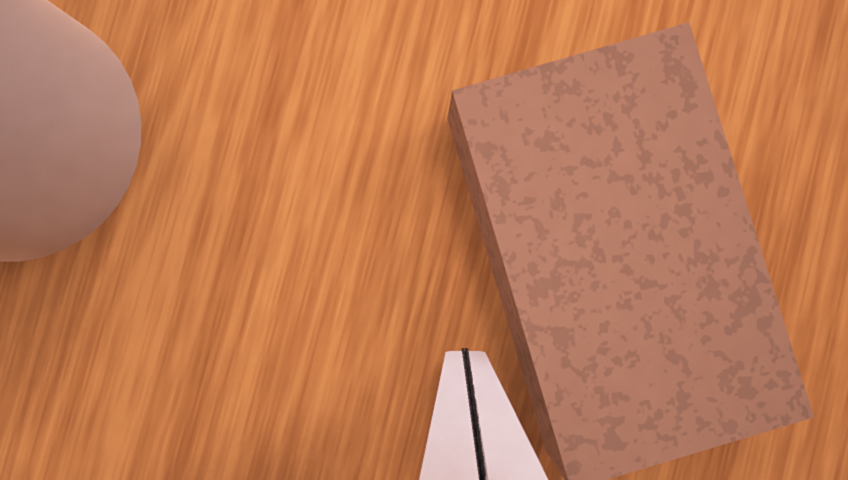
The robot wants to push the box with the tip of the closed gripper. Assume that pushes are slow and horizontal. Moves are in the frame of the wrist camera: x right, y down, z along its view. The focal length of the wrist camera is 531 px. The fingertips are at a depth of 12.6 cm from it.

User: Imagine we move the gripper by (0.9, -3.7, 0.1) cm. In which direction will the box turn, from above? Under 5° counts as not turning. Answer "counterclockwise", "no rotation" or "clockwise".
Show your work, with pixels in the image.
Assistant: The push goes from (464, 363) to (503, 208).
In the image, it goes mostly up.
The center of mass is at (612, 252).
The push's line passes left of the center of mass.
Pushing up, left of the center of mass, turns it clockwise.
Answer: clockwise
